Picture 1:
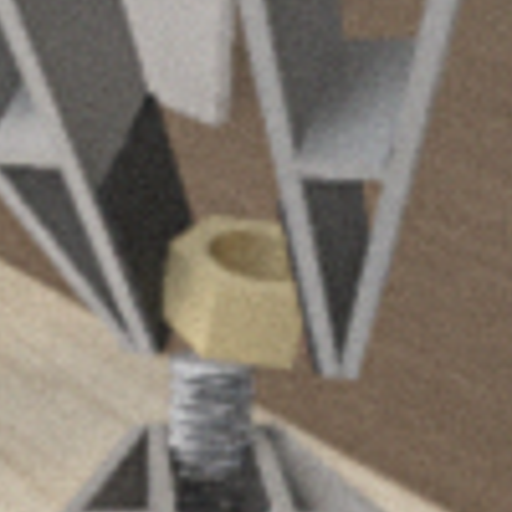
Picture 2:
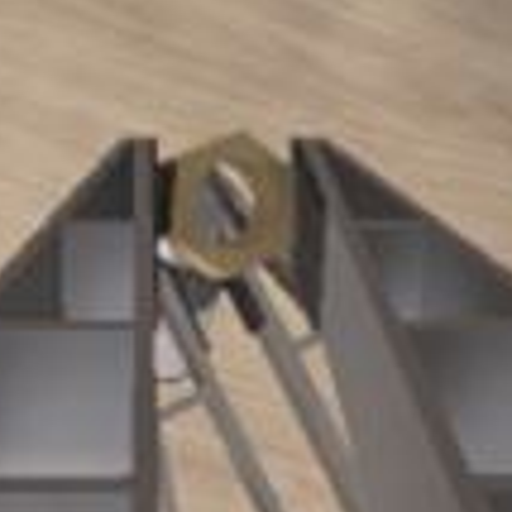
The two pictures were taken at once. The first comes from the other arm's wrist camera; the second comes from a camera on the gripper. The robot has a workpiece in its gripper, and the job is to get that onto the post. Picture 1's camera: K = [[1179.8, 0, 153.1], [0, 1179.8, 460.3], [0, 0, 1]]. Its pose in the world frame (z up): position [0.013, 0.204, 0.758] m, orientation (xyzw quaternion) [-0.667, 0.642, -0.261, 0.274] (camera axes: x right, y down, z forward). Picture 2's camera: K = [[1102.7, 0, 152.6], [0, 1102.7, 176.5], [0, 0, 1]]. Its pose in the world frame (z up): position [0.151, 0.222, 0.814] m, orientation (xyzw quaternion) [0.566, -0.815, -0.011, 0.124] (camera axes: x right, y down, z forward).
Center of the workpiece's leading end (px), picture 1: (242, 324)
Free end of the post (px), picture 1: (212, 358)
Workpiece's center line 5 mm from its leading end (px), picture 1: (251, 284)
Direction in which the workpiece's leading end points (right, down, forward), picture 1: [-0.15, 0.78, 0.61]
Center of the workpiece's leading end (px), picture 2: (213, 204)
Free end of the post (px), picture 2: (187, 213)
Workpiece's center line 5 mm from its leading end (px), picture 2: (226, 204)
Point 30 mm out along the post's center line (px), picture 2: (199, 140)
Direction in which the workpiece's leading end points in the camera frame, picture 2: [-0.27, 0.03, 0.96]
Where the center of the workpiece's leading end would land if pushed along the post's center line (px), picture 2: (211, 212)
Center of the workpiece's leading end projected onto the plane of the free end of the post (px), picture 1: (240, 361)
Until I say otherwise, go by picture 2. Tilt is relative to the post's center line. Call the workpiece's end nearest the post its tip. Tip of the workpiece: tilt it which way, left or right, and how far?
18° to the right
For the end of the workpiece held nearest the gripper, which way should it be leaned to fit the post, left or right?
left
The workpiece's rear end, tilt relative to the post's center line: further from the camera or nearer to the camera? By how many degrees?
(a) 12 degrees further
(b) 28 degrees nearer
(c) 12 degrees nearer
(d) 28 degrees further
c
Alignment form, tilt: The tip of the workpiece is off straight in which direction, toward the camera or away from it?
The tip is off straight by 12° away from the camera.
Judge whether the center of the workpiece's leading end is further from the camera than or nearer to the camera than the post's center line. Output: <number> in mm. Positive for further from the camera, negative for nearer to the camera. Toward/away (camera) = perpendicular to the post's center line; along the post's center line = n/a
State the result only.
0.8
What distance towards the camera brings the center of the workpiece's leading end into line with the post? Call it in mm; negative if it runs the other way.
0.8
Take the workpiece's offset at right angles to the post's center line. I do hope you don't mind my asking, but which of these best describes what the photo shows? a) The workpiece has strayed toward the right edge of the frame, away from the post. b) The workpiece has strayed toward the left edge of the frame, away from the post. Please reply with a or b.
a
